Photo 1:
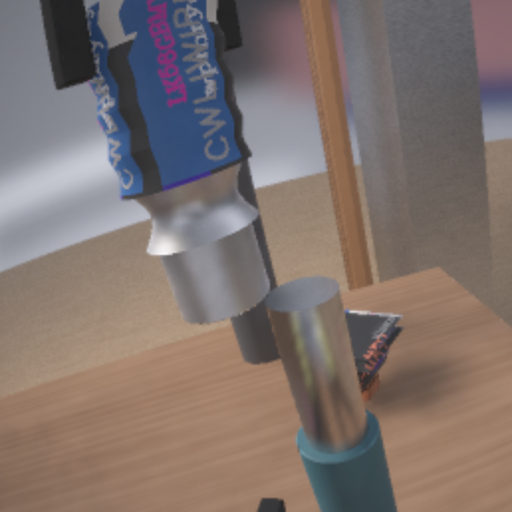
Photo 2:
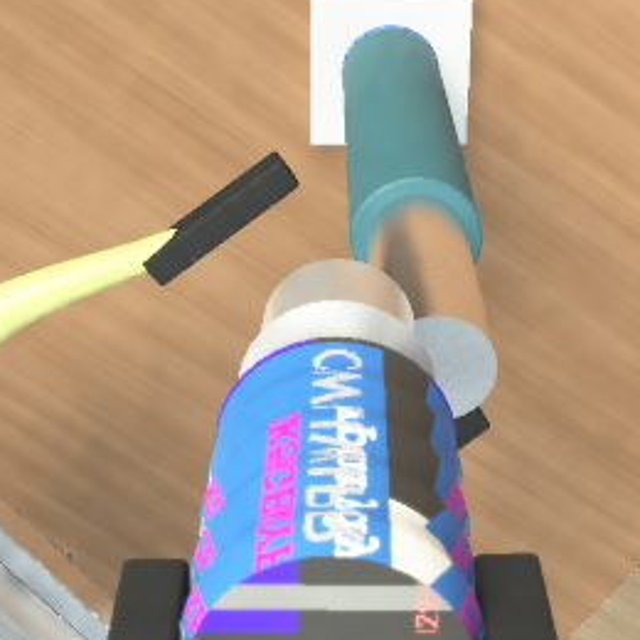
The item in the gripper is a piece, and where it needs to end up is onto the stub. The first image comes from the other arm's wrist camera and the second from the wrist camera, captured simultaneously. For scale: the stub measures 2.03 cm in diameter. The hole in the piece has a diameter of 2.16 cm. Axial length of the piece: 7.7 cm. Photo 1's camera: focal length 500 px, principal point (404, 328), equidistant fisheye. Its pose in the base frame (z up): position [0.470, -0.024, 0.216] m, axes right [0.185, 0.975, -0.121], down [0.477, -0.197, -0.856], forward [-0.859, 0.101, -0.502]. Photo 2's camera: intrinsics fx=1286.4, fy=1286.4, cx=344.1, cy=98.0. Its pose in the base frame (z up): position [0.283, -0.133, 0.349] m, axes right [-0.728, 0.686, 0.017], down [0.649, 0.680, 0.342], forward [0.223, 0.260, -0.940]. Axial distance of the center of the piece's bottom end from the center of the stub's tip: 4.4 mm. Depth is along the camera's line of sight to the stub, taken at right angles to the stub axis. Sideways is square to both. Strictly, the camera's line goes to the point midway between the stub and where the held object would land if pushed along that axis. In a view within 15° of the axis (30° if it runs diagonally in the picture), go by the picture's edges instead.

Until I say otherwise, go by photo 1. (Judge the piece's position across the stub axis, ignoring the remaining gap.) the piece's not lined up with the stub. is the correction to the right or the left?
to the right
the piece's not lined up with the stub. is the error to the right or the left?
to the left
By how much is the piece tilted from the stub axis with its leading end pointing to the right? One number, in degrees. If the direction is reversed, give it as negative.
2
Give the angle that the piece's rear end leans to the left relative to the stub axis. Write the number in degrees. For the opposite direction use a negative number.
2
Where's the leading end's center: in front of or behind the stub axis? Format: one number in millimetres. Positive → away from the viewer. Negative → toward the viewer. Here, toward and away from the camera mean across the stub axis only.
-1.1
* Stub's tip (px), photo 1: (301, 292)
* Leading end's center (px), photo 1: (225, 300)
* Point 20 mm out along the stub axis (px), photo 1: (285, 221)
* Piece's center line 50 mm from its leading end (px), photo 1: (167, 108)
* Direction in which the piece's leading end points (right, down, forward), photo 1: [0.16, 0.85, 0.50]
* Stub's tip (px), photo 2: (436, 369)
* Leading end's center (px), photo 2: (338, 326)
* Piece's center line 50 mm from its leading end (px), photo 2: (334, 519)
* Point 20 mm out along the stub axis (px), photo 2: (447, 439)
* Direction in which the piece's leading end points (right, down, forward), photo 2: [0.00, -0.31, 0.95]
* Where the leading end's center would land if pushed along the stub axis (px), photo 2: (338, 312)
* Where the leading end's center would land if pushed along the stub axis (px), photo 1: (230, 315)
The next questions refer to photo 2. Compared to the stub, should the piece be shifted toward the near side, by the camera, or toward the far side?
Toward the far side, 12.4 mm.
